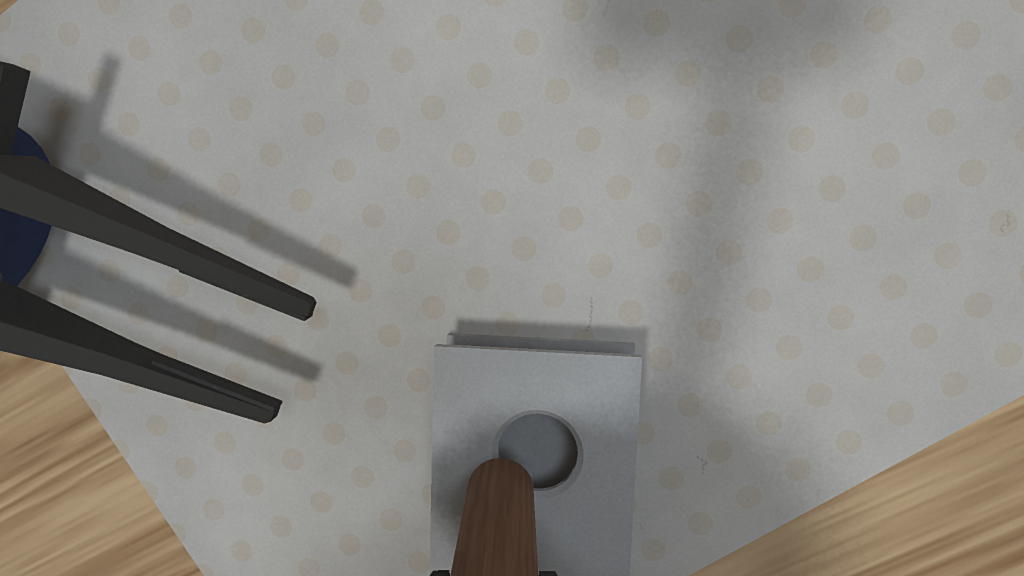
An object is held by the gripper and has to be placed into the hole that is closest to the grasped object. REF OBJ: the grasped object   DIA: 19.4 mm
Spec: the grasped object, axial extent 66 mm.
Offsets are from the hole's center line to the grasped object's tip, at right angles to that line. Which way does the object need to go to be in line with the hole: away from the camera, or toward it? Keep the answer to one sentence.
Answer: It needs to go toward the camera.

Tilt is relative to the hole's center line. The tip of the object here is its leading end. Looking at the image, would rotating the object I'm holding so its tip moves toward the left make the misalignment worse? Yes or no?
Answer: Yes

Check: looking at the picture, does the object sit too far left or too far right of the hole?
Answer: Too far left

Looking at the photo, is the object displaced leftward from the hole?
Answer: Yes
